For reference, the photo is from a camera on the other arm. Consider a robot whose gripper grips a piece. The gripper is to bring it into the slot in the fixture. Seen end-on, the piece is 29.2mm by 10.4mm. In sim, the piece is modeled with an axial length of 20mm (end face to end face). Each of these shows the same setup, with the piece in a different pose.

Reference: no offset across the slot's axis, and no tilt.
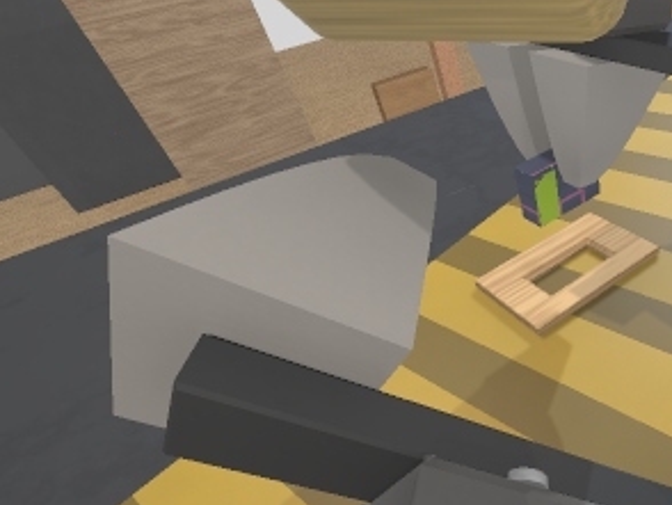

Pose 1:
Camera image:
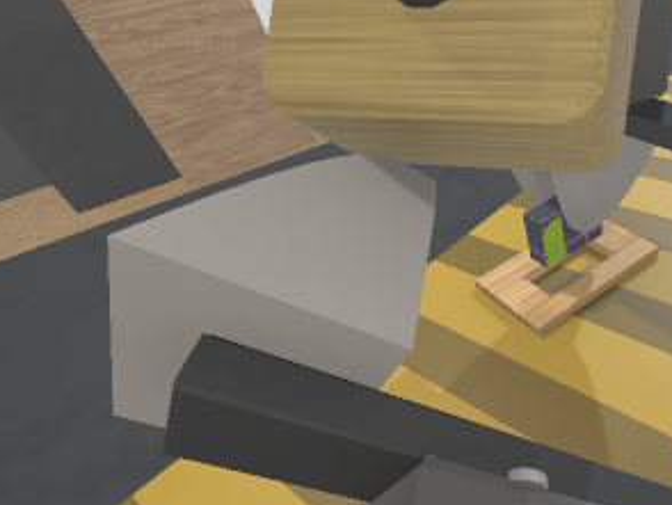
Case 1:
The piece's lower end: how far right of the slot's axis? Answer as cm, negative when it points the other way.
0.00

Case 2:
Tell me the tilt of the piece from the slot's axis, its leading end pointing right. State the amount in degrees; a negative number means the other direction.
0

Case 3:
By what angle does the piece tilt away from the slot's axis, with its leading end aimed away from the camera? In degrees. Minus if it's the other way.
0

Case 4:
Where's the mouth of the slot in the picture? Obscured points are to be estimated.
[569, 265]

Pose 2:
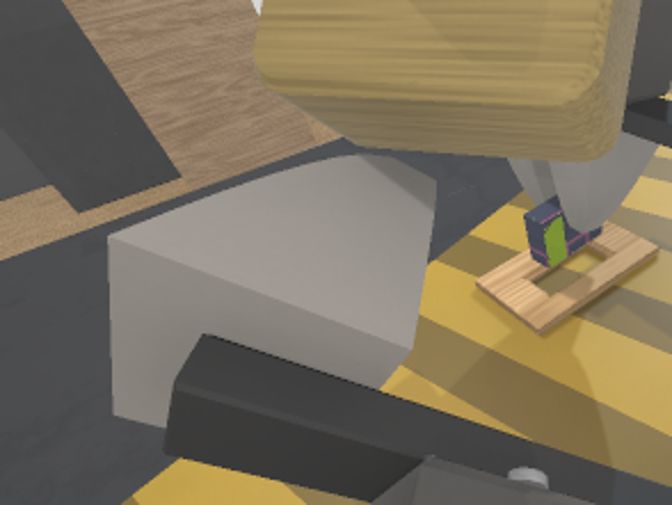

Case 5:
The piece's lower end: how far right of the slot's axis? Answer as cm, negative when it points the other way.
0.01

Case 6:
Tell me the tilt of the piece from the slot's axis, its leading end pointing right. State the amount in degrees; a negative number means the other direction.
0

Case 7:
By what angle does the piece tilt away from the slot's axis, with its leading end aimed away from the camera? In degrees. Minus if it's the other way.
0

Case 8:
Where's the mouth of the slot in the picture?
[569, 265]

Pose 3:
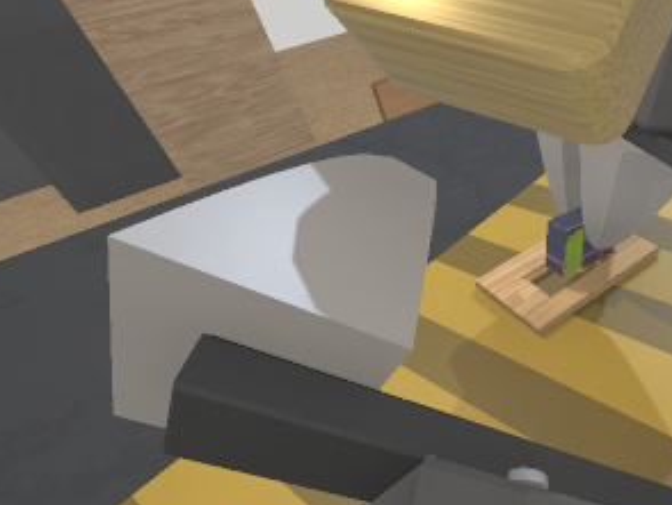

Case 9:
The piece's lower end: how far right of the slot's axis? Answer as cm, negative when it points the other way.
0.46

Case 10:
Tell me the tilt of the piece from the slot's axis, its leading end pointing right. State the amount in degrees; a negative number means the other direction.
-10

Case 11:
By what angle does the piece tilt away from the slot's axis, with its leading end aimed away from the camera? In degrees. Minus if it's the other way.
-4

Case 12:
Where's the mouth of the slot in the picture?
[569, 265]

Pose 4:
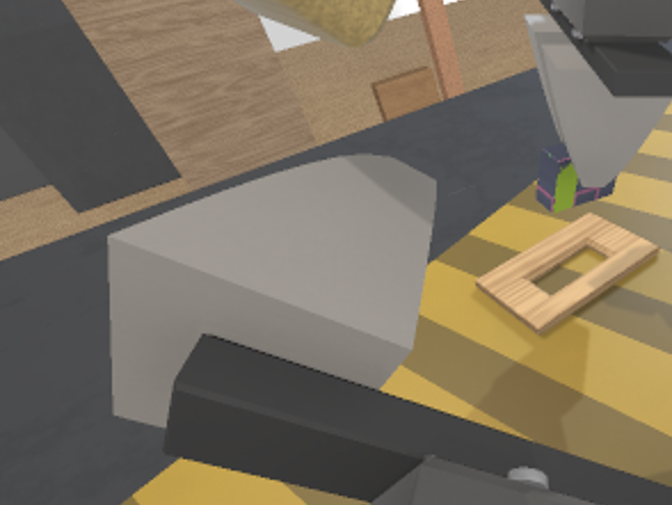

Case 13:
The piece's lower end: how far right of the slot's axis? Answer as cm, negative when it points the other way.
0.51

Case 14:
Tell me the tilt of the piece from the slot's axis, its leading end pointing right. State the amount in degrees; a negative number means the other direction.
-14

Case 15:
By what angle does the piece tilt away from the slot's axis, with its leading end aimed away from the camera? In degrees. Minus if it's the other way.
2

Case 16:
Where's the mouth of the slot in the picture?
[569, 265]

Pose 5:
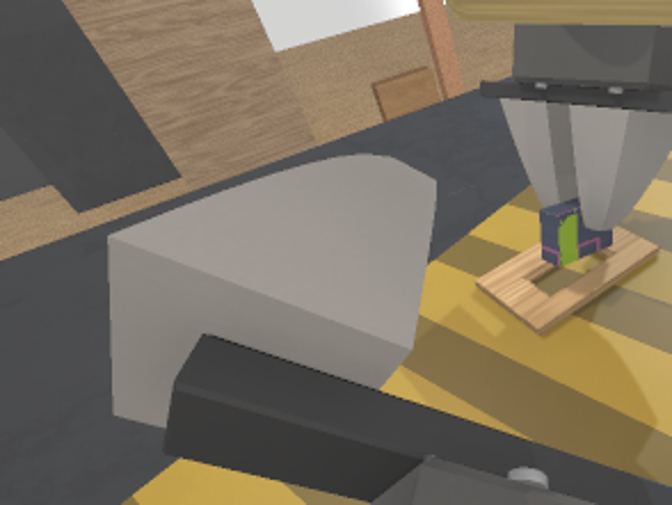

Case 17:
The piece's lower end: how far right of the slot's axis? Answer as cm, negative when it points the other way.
0.40

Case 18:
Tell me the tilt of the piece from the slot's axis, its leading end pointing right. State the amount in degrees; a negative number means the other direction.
-5

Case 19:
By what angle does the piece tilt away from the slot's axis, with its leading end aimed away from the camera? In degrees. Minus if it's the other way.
-13

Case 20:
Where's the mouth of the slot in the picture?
[569, 265]

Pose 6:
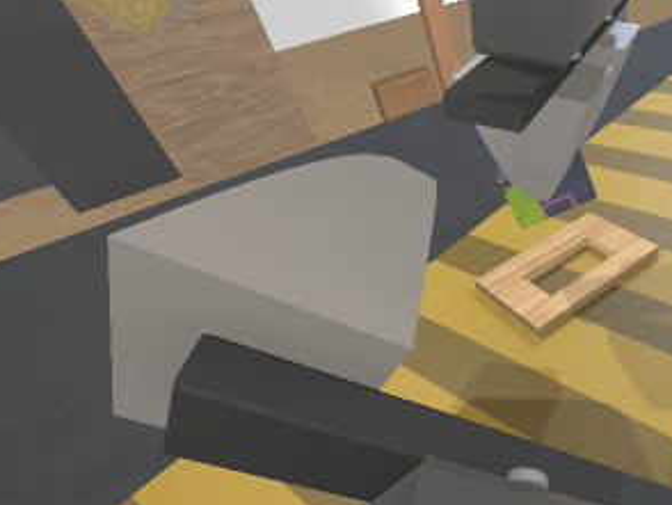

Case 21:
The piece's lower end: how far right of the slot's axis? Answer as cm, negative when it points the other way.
-0.18

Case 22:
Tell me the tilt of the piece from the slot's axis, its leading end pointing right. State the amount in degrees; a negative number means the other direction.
14

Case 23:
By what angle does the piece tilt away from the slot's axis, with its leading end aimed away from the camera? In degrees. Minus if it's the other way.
2

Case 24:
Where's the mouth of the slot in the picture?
[569, 265]

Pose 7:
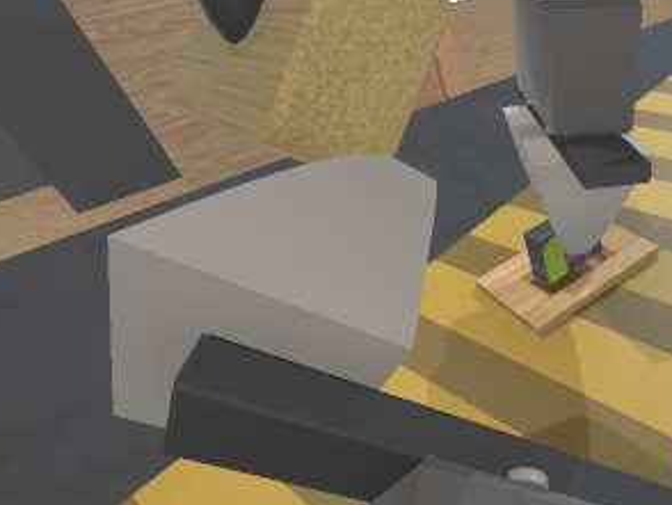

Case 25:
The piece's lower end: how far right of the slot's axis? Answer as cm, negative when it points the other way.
-0.04

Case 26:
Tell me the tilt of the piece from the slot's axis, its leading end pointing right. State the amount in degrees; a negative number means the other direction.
3

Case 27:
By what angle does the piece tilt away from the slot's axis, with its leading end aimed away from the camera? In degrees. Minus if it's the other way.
-4

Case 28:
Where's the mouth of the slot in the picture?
[569, 265]
